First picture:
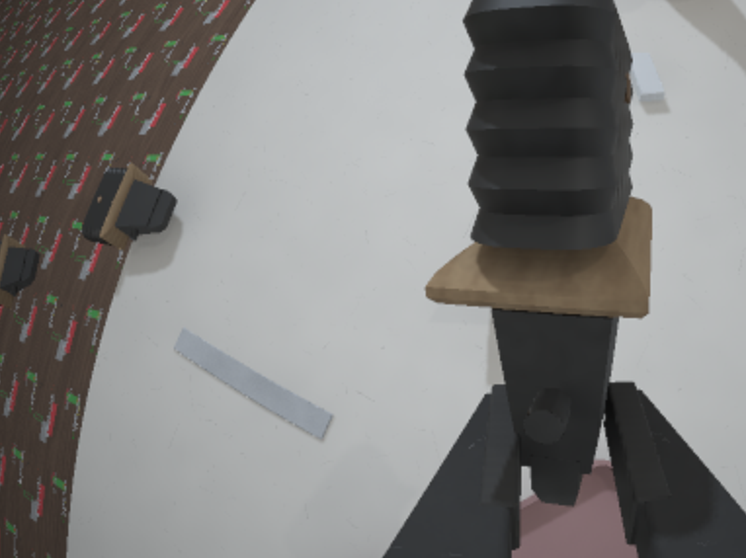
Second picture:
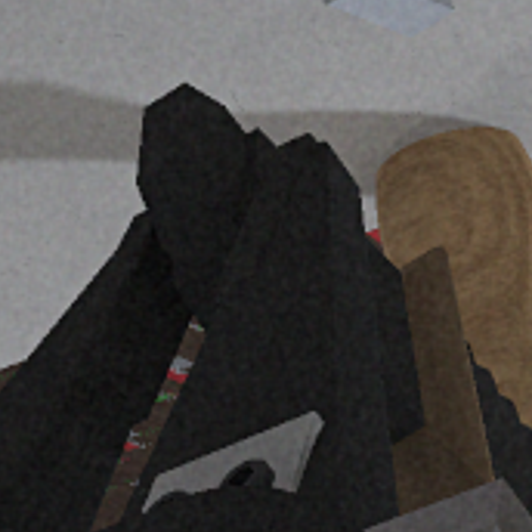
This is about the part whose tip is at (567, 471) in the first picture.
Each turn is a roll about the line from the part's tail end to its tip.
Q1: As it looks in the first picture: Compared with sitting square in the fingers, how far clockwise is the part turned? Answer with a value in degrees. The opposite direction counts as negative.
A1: 14

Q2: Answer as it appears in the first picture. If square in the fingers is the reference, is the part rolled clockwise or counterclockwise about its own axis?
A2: clockwise

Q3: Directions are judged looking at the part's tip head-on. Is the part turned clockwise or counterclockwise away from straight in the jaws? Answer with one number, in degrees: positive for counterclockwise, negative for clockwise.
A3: 14

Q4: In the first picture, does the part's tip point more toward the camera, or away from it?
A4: away

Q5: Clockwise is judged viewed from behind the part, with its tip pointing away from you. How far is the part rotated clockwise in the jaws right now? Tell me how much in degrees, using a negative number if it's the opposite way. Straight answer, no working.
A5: 14
